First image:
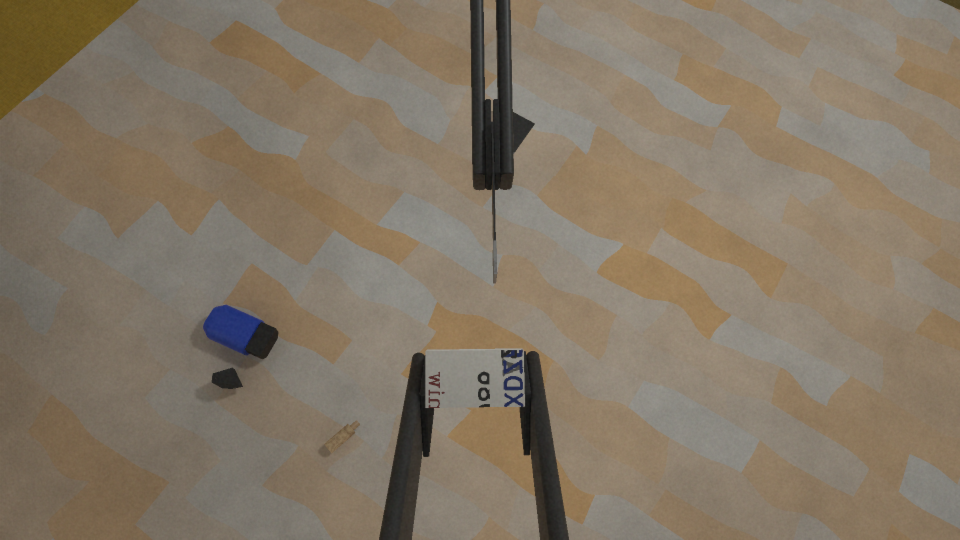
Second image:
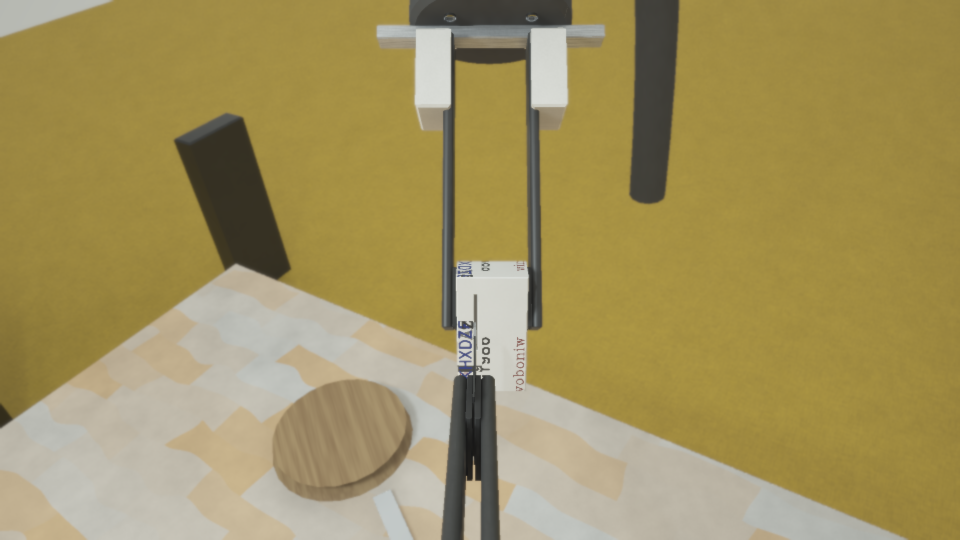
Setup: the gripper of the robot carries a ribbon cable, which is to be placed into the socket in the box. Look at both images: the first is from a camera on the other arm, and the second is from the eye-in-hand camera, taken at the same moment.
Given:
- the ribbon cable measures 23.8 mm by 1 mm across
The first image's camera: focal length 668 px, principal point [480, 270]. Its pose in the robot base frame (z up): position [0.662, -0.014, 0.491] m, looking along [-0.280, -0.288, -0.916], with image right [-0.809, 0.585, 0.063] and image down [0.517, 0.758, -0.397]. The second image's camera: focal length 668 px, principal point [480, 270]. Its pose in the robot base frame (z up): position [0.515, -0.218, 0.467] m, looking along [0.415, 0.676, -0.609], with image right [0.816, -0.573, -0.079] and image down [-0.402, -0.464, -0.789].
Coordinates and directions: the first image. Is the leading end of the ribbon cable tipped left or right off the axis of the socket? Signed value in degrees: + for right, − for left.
0.2
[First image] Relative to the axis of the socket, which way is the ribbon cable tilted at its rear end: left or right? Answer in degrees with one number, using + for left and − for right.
0.2
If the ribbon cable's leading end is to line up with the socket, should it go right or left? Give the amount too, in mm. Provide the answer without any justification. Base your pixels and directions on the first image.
0.1 mm left
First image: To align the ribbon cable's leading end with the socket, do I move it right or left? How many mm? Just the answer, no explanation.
0.1 mm left
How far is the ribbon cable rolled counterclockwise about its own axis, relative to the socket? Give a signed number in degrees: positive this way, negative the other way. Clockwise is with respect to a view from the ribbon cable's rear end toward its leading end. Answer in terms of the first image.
0.0
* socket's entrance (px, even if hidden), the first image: [496, 350]
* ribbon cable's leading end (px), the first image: [495, 279]
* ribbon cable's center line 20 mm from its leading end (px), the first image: [493, 216]
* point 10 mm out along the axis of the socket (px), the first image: [495, 318]
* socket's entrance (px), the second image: [475, 322]
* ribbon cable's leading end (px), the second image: [475, 352]
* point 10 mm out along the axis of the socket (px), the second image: [475, 335]
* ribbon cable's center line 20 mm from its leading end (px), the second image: [474, 382]
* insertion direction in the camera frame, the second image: [0.00, -0.39, 0.92]
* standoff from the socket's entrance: 22.3 mm
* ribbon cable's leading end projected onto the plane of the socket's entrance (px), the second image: [475, 323]
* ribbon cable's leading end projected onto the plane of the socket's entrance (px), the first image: [496, 350]
